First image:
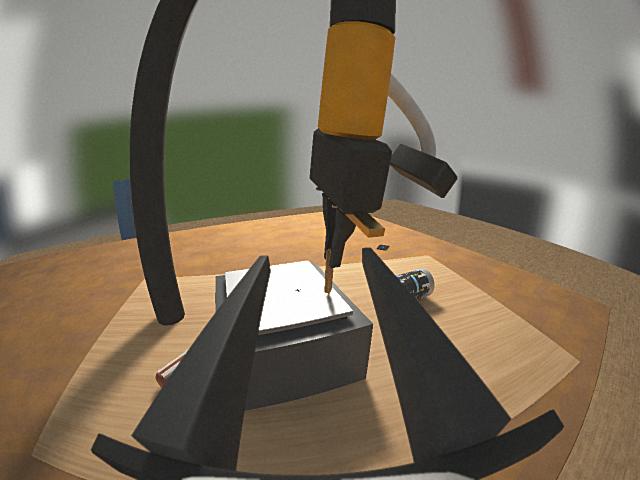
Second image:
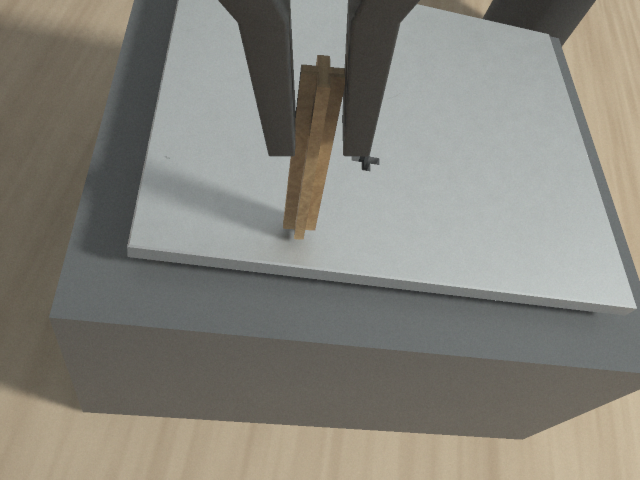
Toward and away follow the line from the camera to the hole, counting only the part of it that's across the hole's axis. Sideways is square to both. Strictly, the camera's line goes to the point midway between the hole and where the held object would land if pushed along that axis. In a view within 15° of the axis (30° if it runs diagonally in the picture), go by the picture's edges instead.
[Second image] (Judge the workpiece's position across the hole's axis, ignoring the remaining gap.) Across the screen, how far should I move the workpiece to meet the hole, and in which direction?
7.7 mm to the right
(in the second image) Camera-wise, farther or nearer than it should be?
Nearer
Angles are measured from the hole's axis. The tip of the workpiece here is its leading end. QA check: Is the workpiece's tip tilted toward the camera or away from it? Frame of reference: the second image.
The tip is tilted 3° away from the camera.
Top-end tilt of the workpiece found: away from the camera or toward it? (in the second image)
The top end is tilted 3° toward the camera.
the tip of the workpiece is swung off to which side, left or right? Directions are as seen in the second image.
right
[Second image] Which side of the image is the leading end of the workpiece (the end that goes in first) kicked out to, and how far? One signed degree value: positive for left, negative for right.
-7°
